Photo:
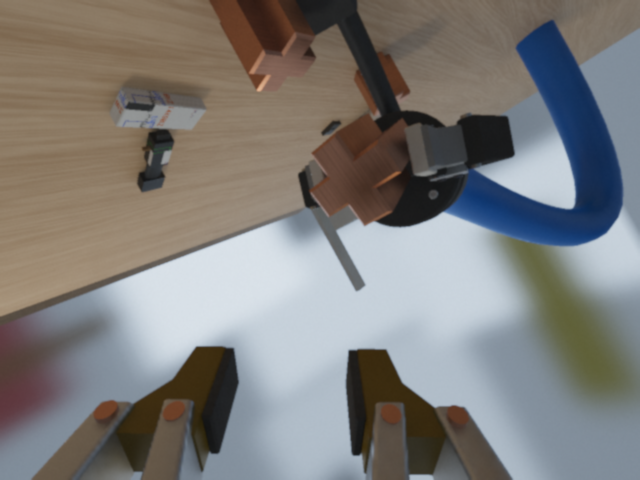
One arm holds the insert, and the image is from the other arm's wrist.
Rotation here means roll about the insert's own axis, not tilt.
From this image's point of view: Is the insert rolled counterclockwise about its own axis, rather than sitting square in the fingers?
Yes
